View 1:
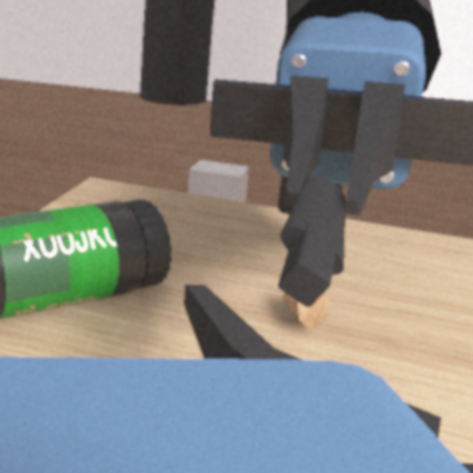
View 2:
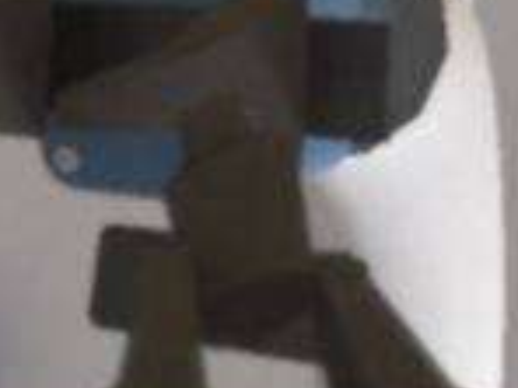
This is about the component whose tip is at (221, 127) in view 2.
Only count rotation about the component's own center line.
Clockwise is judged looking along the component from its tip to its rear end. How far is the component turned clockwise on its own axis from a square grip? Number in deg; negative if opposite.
30
